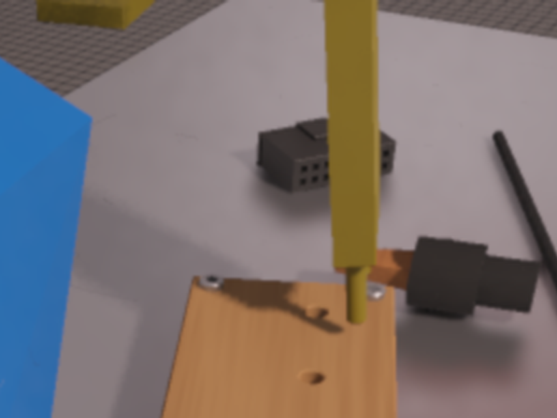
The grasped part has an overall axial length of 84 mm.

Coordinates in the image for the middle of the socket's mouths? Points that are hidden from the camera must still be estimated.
(314, 342)
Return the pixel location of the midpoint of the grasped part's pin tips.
(359, 296)
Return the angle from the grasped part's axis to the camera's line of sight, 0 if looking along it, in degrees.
67°
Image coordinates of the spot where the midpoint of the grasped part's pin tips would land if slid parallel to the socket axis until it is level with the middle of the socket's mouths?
(357, 308)
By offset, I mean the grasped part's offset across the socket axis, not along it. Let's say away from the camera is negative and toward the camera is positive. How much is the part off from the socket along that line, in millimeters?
-17.4 mm
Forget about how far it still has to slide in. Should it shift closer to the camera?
Yes
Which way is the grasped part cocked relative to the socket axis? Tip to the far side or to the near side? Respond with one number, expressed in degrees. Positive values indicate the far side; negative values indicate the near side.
-6
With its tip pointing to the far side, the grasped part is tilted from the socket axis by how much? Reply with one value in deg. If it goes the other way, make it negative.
-6
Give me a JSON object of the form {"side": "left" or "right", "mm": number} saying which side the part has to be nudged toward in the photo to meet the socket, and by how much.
{"side": "left", "mm": 9.3}
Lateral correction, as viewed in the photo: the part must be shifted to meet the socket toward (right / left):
Left
